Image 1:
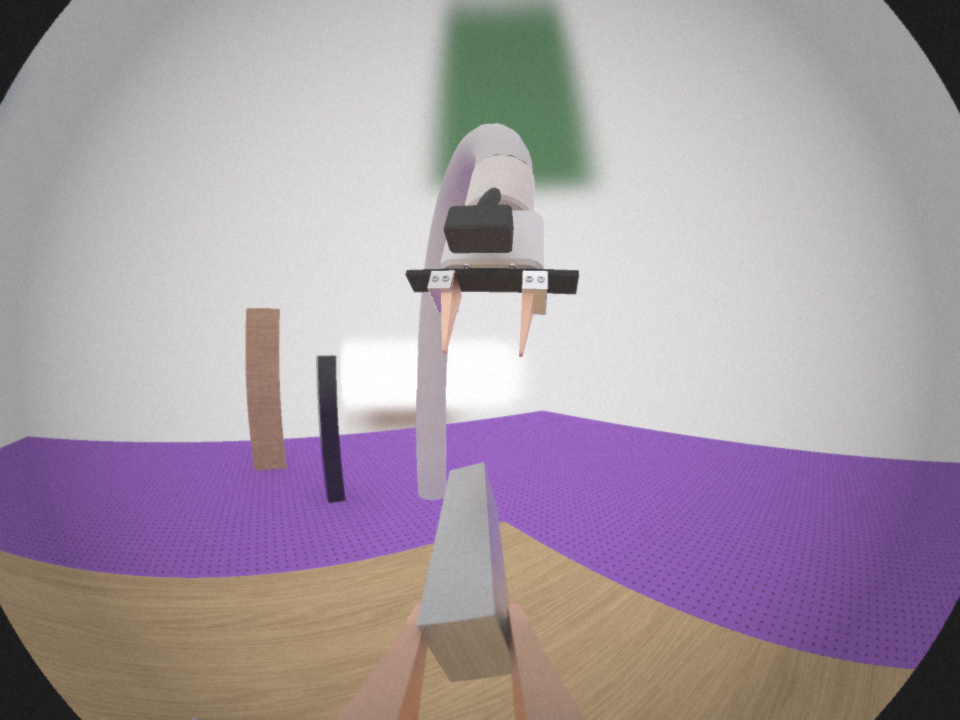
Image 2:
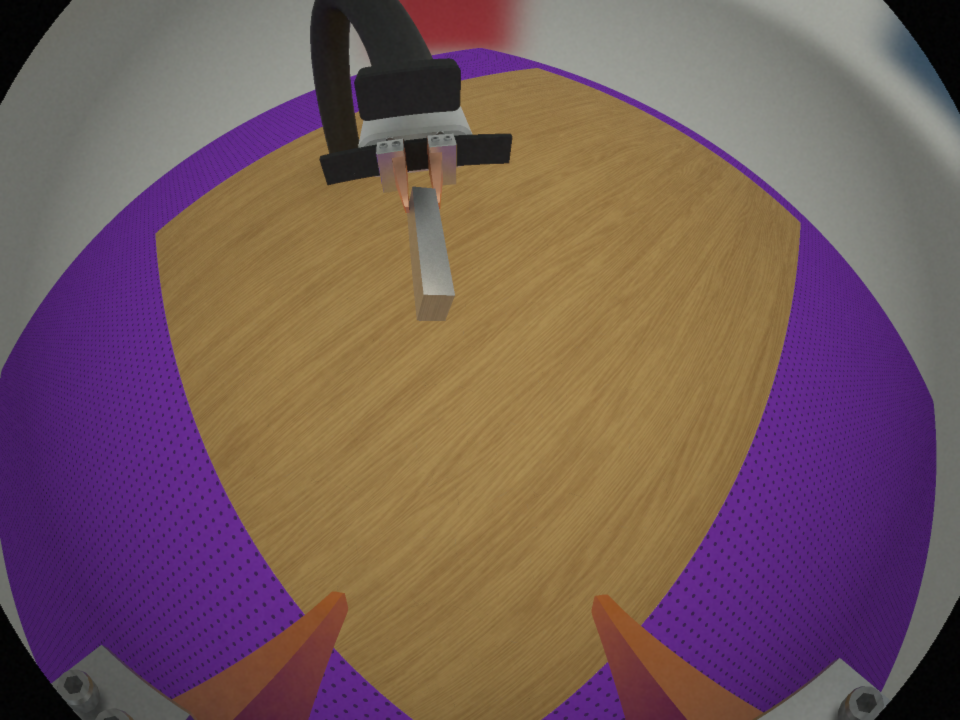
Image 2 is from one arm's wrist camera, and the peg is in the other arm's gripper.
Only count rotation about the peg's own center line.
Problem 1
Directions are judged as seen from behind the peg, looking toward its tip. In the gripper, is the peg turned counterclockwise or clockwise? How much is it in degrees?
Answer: 15.2° counterclockwise
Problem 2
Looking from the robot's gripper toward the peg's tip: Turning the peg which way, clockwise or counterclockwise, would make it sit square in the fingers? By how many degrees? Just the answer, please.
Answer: 15.2° clockwise
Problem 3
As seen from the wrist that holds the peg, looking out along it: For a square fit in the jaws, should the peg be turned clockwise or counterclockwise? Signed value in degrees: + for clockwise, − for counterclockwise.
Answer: 15.2
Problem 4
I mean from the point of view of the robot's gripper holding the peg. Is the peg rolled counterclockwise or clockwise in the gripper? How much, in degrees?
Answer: 15.2° counterclockwise
